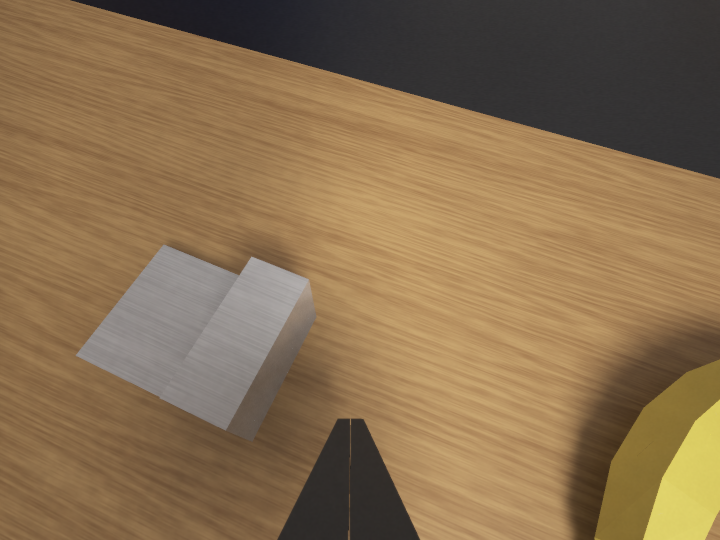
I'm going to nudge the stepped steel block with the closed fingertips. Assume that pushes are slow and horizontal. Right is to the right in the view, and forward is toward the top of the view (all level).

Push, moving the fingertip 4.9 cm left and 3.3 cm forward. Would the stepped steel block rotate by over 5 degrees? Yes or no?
No
